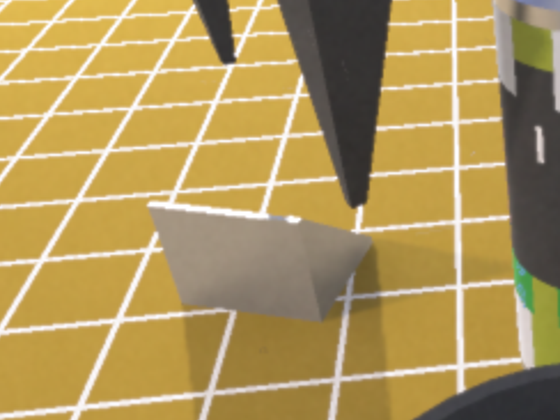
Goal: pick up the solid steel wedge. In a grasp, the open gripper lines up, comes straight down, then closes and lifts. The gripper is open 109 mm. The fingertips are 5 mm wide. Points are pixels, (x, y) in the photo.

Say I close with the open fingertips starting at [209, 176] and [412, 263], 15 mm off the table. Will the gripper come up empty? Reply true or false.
true
